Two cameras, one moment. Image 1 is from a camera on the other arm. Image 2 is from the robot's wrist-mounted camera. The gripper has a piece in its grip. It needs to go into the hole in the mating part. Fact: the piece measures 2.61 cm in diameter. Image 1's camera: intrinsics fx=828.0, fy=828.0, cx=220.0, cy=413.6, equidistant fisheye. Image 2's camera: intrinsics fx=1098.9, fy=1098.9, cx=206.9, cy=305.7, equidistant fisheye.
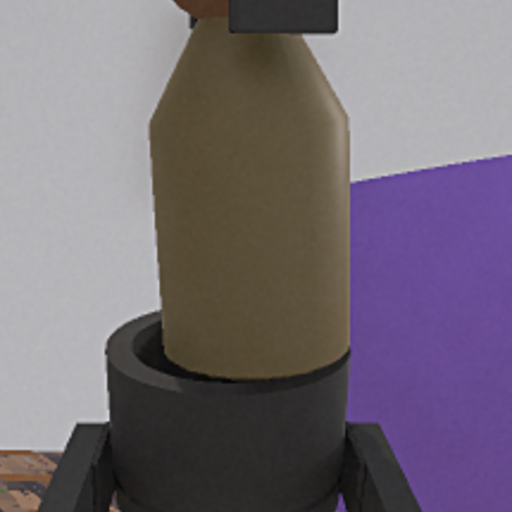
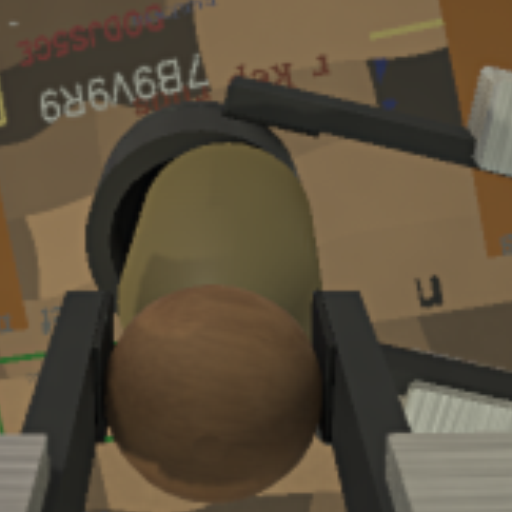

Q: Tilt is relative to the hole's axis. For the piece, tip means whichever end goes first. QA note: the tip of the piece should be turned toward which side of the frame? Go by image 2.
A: Left

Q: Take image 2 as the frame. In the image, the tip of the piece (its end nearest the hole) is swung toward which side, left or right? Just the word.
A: right

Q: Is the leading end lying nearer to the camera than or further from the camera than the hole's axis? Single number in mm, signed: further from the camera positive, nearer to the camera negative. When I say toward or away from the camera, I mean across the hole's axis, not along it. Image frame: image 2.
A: -3.1

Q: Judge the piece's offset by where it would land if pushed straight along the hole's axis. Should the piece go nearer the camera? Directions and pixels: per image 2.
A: No

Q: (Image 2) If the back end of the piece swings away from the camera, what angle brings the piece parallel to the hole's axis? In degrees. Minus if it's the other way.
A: -2

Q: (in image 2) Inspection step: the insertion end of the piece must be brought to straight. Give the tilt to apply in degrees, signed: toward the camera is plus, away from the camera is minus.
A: -2°

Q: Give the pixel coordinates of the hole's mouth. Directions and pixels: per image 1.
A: [228, 342]

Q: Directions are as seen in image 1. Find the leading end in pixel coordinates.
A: [256, 345]

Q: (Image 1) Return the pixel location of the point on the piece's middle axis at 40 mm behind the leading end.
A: [245, 55]

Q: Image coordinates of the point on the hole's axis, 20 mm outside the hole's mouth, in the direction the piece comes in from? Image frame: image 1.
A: [228, 207]

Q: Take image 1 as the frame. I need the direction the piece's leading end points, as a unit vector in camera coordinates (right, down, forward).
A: [0.05, 0.91, 0.42]

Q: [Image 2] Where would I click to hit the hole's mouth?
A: [199, 242]

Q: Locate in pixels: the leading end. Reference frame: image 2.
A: [227, 224]

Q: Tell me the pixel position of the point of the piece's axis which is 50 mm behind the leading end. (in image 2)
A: [215, 372]

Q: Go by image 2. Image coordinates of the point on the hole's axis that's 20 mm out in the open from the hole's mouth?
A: [199, 287]

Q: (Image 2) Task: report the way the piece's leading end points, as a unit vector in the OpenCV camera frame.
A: [0.04, -0.40, 0.92]

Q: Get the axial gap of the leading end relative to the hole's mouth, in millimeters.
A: 0.9 mm

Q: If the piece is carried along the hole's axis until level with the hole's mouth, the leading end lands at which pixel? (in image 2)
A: [227, 222]

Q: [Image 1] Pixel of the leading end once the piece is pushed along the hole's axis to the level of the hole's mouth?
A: [256, 351]

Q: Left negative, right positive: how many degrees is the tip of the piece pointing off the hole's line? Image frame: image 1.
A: 3°
